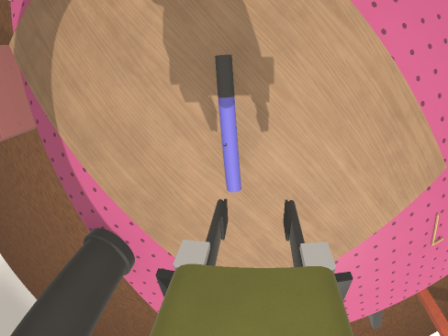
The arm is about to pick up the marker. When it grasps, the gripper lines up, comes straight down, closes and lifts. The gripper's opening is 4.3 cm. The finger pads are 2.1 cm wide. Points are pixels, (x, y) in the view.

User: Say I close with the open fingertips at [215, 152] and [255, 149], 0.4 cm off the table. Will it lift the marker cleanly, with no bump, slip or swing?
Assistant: Yes
